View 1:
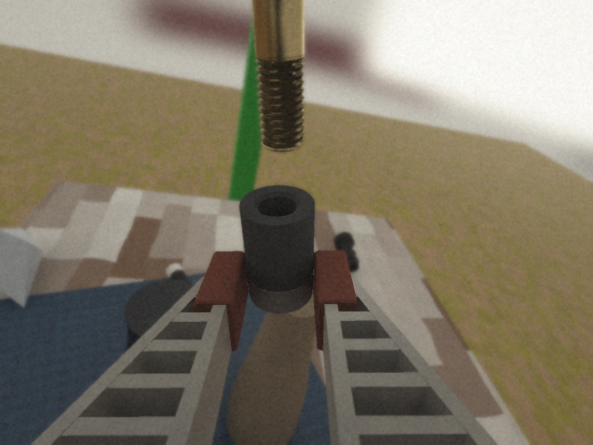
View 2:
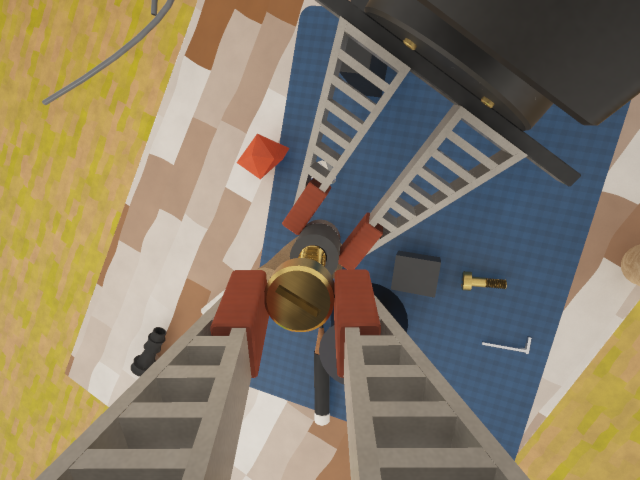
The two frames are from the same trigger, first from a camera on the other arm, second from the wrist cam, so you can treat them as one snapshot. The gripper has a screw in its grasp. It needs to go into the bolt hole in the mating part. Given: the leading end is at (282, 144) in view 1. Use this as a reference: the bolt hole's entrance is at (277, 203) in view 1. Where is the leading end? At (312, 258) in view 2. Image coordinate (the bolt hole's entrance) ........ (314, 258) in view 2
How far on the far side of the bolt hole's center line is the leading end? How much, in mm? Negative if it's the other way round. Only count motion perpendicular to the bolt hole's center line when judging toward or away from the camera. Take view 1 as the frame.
-5.6

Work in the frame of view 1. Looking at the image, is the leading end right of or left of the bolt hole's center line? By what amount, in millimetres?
Right, 1.9 mm

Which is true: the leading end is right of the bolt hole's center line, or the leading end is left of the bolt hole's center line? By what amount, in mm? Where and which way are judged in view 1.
Right, 1.9 mm
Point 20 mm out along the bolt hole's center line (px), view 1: (274, 131)
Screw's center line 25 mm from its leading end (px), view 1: (278, 17)
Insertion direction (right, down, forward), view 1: [0.01, 0.82, 0.57]
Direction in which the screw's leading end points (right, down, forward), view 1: [0.01, 0.82, 0.57]
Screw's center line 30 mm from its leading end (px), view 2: (302, 287)
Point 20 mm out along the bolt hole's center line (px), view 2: (309, 273)
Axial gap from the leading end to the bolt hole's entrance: 19.2 mm
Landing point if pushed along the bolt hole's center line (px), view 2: (317, 244)
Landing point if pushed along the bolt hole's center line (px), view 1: (284, 214)
